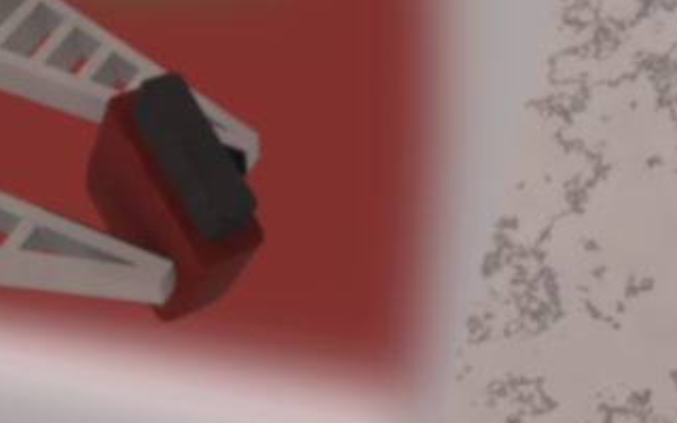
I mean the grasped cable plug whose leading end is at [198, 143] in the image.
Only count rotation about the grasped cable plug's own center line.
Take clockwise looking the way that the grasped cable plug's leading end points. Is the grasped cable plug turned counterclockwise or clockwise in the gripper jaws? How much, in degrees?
counterclockwise, 31 degrees

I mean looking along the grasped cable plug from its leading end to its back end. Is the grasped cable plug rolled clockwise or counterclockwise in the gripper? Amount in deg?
clockwise, 31 degrees
